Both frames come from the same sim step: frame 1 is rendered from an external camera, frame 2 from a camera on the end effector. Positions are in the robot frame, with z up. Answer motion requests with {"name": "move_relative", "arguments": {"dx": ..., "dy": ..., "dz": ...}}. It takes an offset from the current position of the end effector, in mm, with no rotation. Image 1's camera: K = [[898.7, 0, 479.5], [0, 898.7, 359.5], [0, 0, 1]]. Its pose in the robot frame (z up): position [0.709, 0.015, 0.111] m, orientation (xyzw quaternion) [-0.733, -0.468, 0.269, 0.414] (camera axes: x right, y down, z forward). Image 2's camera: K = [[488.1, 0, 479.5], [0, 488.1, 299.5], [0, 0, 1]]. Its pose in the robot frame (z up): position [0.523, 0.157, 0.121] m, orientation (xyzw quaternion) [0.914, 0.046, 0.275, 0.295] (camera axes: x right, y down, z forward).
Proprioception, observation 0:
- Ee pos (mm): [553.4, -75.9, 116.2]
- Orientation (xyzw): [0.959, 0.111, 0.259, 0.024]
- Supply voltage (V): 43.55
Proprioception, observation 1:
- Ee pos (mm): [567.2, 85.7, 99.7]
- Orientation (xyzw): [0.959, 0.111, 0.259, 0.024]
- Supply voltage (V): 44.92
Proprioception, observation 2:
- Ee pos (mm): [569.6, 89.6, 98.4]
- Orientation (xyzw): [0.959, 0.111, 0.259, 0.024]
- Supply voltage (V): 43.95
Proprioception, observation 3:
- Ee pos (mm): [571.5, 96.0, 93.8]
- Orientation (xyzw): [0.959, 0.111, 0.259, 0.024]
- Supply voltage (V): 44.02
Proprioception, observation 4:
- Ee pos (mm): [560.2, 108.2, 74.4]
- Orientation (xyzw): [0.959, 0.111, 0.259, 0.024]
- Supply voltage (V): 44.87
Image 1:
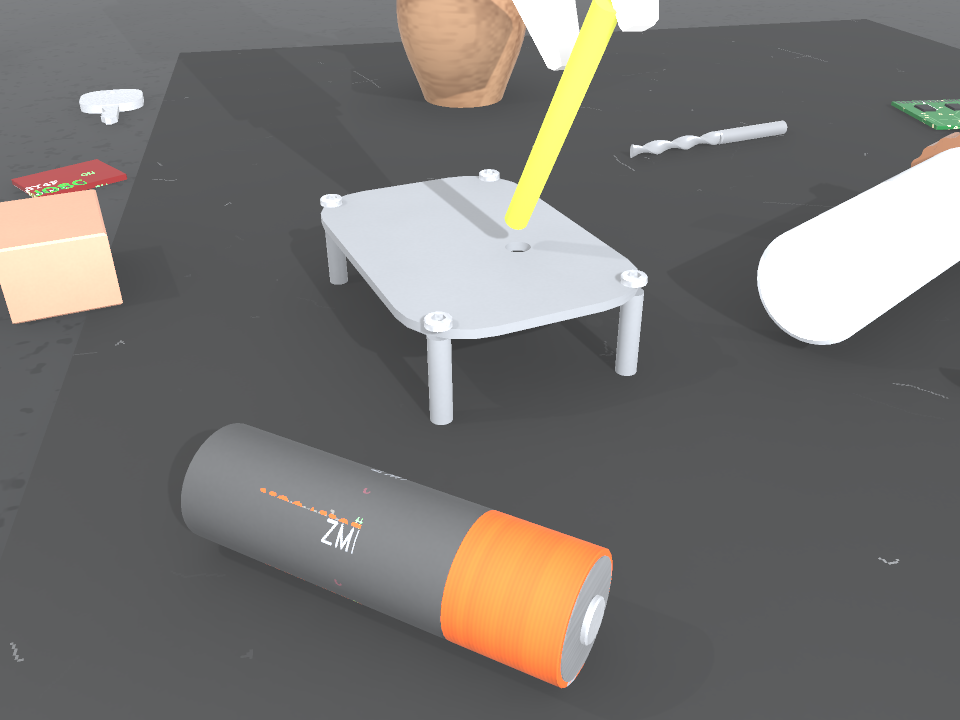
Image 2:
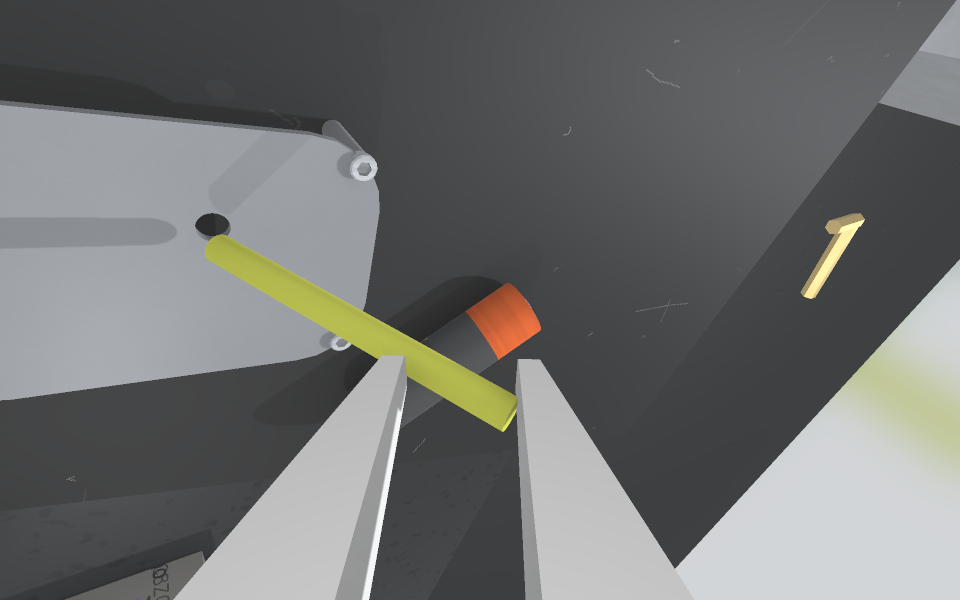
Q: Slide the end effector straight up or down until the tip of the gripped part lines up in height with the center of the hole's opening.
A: {"name": "move_relative", "arguments": {"dx": 0.0, "dy": 0.0, "dz": -7.1}}
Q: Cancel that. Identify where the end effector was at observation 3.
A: [571.5, 96.0, 93.8]
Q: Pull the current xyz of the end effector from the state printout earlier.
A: [560.2, 108.2, 74.4]
